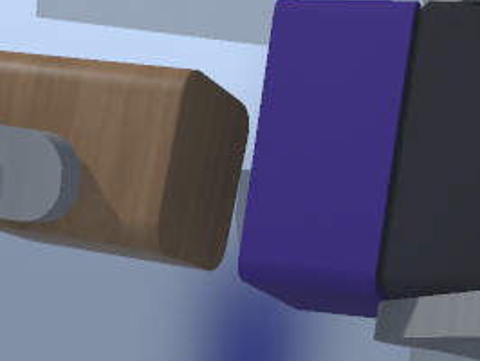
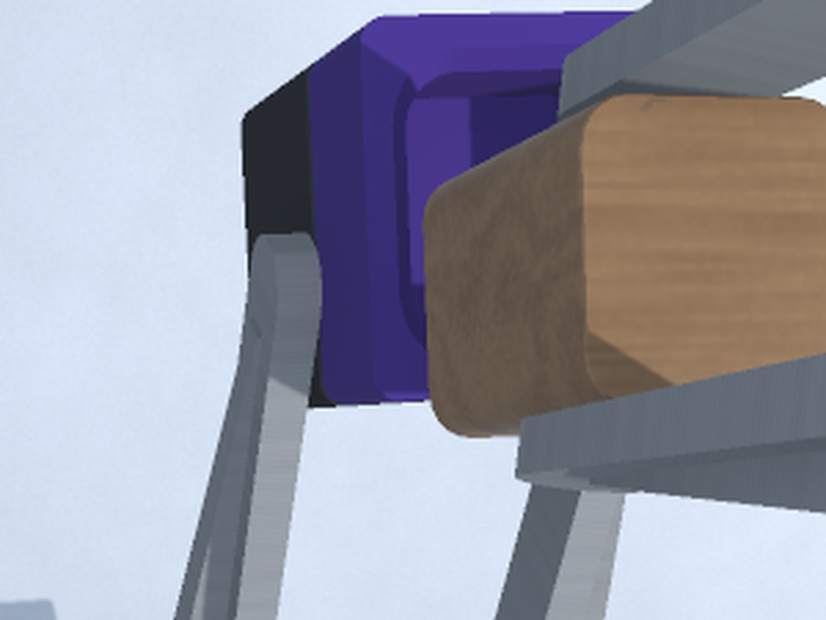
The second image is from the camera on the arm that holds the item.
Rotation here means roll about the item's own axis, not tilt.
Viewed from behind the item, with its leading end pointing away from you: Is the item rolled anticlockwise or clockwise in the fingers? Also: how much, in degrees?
anticlockwise, 9°
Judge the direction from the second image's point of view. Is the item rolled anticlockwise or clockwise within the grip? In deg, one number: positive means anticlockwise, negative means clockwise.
9
